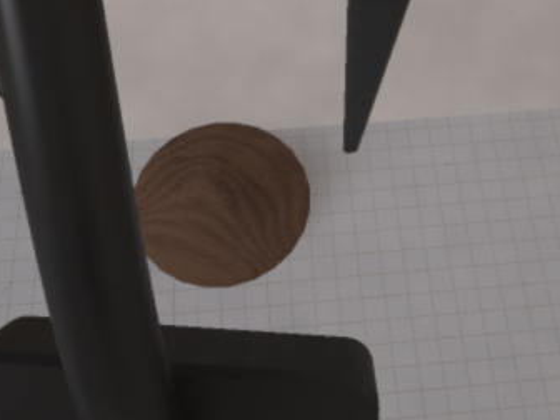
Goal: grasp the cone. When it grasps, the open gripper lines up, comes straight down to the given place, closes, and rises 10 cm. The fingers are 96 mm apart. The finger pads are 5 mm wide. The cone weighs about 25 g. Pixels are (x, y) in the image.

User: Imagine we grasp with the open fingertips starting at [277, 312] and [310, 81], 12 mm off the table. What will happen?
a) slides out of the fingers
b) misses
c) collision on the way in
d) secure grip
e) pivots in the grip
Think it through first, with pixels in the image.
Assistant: Way in: clear.
Between the pads: nothing. They close 5 mm short of it.
Answer: b
